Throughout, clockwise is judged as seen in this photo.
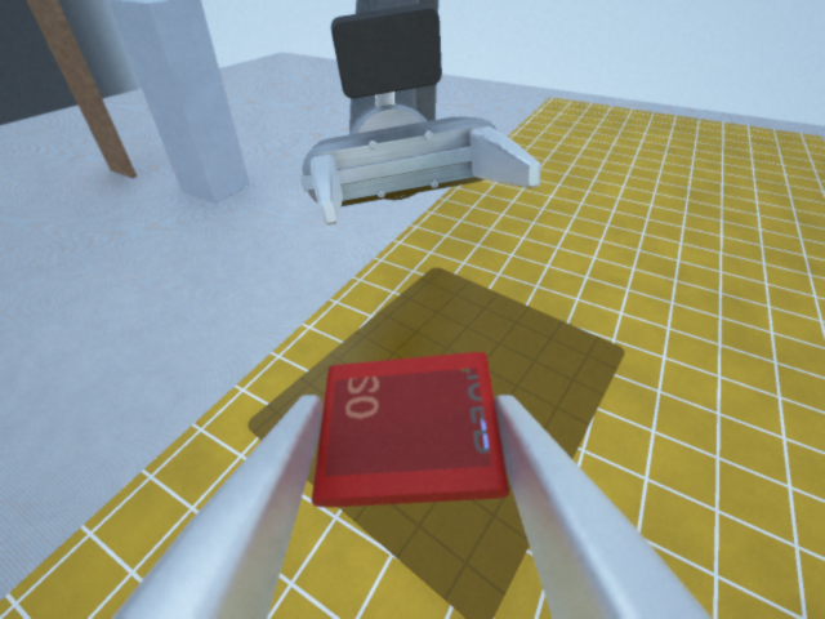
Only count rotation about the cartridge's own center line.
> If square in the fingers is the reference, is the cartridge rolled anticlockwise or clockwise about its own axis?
anticlockwise
